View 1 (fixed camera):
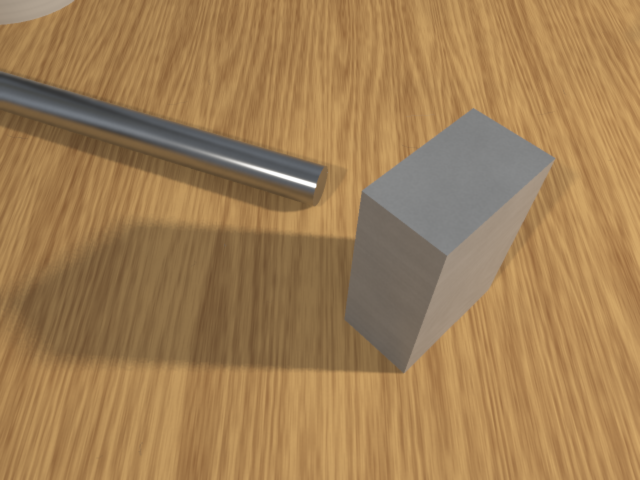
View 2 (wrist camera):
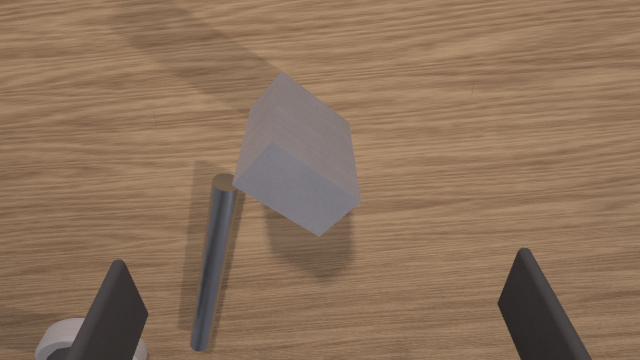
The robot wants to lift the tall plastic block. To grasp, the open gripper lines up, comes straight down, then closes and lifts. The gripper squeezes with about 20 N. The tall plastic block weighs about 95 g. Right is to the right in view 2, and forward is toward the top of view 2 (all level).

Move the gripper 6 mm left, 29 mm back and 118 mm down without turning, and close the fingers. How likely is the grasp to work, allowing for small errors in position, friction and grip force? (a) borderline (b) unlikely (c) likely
c

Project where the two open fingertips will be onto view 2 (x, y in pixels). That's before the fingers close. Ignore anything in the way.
(215, 140) and (395, 134)
